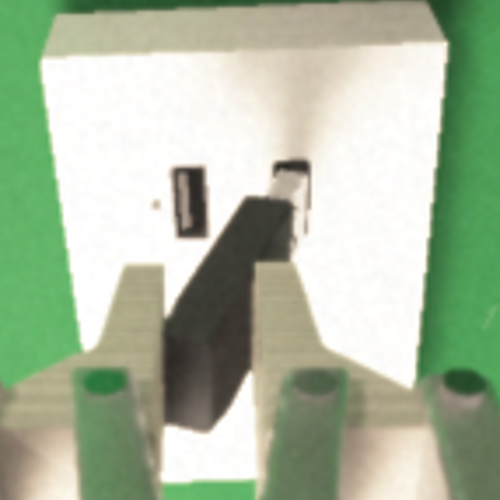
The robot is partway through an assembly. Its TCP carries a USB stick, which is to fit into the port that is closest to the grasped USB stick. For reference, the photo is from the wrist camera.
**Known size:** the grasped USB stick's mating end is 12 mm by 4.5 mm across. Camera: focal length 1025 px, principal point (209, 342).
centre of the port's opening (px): (290, 199)
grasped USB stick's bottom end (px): (291, 206)
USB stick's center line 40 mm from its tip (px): (200, 361)
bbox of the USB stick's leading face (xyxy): [275, 168, 308, 243]
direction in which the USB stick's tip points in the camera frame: [0.34, -0.57, 0.75]
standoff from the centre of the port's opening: 2.2 mm
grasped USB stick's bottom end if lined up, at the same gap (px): (291, 206)
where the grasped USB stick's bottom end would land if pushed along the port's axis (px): (290, 199)

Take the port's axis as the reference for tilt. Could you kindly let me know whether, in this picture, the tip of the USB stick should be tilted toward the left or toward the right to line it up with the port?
The tip should be tilted toward the left.

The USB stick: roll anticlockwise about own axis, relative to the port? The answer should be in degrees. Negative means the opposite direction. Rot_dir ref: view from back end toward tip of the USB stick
-2

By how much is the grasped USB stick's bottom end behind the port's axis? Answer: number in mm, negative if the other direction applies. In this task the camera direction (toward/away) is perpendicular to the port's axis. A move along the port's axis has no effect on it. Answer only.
0.0
